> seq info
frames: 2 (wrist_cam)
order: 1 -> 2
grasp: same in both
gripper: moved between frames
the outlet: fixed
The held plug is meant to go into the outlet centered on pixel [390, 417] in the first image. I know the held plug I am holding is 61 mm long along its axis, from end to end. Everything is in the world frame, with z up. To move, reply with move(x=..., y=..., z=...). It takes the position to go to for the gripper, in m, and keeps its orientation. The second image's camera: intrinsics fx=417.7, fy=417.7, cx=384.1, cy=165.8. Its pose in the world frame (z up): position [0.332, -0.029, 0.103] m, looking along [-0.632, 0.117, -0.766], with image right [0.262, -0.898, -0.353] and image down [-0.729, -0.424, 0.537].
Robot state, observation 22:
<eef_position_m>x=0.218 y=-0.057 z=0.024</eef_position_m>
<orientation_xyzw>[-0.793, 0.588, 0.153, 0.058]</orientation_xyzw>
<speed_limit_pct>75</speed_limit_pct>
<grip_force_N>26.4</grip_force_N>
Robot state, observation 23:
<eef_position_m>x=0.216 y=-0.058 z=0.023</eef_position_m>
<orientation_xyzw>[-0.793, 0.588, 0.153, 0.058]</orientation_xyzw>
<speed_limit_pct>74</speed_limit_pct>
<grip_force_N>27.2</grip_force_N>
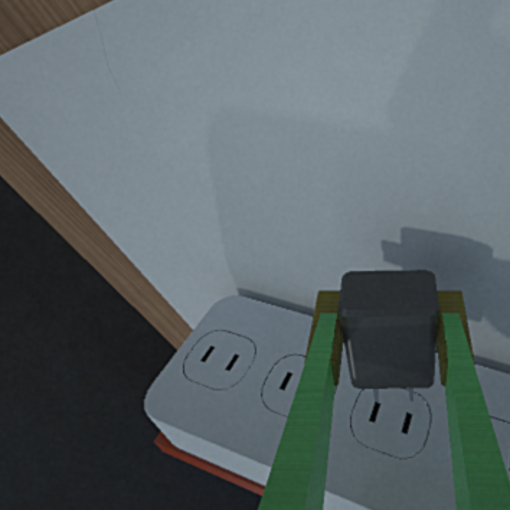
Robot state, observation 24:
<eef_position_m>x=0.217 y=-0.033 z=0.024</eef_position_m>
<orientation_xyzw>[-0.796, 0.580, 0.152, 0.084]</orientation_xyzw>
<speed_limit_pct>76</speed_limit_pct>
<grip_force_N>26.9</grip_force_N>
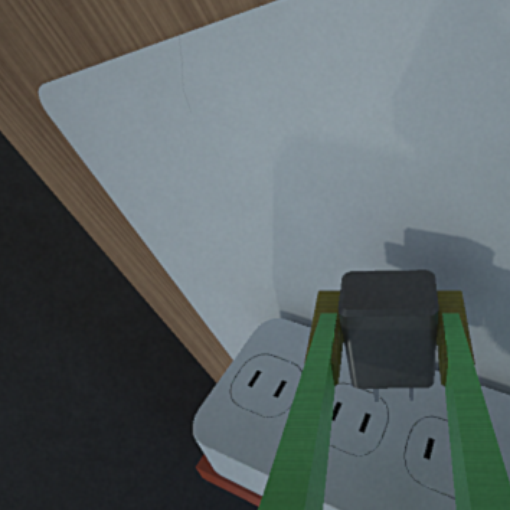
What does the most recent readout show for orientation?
[-0.796, 0.580, 0.152, 0.084]
